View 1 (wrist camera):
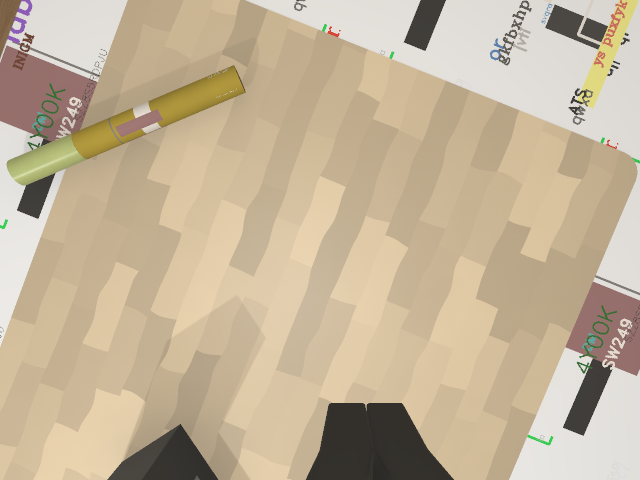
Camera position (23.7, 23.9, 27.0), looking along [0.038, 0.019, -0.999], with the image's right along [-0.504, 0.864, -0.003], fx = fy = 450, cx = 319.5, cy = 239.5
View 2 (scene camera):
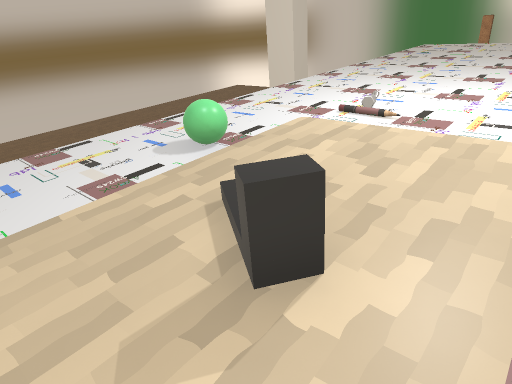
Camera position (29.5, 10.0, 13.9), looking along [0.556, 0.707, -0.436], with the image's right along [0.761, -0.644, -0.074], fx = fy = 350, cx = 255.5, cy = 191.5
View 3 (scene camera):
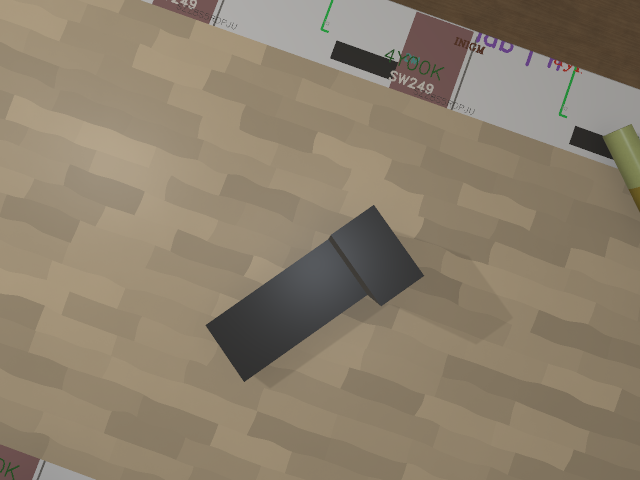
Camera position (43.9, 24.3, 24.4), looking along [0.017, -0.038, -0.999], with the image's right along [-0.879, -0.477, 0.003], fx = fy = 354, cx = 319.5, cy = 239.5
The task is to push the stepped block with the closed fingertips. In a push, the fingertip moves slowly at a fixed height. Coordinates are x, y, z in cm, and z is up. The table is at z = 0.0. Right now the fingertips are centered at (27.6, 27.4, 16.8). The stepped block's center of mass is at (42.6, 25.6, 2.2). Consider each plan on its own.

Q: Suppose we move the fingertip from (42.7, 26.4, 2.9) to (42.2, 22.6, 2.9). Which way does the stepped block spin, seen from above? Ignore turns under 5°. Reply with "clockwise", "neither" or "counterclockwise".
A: neither

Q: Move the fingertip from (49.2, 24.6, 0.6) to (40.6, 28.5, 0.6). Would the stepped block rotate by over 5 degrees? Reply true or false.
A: true

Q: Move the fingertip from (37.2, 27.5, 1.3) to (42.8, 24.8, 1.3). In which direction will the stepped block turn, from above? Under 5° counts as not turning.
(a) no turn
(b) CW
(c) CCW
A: c

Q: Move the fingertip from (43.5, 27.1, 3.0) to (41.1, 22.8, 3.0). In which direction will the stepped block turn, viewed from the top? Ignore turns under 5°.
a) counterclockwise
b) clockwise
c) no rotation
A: c

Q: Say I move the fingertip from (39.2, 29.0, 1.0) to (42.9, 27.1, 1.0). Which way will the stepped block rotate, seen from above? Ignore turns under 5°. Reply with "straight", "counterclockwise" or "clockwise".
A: clockwise

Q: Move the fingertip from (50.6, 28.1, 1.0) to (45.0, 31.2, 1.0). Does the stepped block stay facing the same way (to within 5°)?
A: No

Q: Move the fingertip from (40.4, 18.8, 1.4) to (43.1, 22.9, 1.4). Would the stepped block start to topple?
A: No

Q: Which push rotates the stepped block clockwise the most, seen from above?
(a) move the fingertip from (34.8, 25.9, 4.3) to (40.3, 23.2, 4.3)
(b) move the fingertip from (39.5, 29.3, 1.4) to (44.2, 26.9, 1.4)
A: (b)
